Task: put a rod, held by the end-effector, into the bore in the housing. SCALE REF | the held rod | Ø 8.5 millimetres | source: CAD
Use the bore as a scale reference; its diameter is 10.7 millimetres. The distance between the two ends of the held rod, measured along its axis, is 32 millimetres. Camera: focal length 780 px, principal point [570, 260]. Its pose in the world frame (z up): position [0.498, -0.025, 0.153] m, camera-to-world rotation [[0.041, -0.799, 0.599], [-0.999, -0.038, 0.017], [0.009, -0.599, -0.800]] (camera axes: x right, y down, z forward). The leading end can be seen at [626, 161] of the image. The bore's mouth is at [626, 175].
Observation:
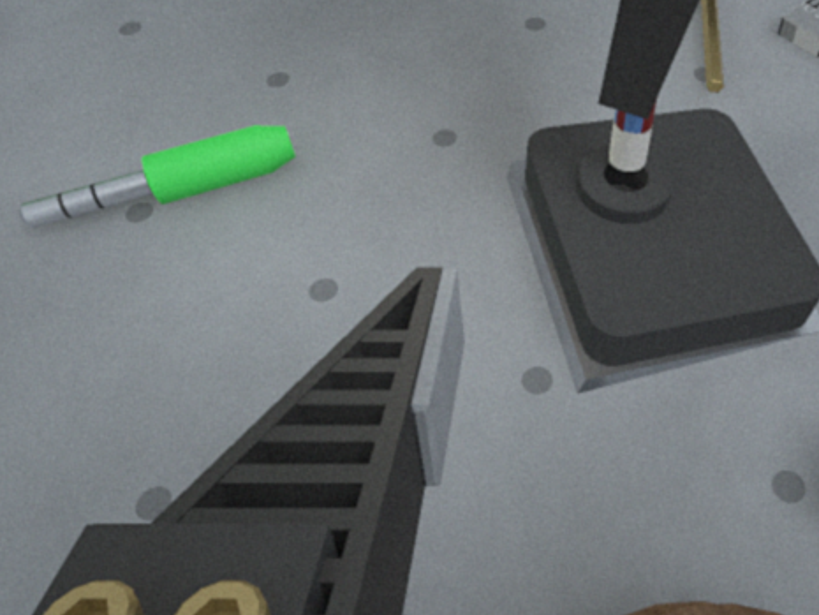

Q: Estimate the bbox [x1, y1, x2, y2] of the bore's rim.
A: [603, 159, 648, 192]
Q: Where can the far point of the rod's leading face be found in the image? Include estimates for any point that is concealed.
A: [628, 152]
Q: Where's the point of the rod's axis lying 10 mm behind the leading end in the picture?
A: [632, 127]
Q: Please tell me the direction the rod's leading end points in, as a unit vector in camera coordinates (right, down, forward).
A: [-0.07, 0.65, 0.76]
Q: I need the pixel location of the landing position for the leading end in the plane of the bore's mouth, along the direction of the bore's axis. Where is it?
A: [625, 169]
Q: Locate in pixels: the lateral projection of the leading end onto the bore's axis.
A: [627, 167]
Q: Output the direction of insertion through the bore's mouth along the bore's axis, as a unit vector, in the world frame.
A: [-0.03, 0.09, -1.00]
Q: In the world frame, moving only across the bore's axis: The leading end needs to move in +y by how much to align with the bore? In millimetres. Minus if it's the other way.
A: 0
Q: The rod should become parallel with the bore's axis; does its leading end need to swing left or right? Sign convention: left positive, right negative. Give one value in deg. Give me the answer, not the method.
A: 2
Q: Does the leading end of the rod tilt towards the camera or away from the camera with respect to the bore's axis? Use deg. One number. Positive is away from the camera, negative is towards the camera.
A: -2
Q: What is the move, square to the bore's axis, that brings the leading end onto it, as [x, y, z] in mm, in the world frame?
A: [-2.0, -0.3, 0.0]
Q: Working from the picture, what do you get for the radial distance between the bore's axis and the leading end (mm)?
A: 2
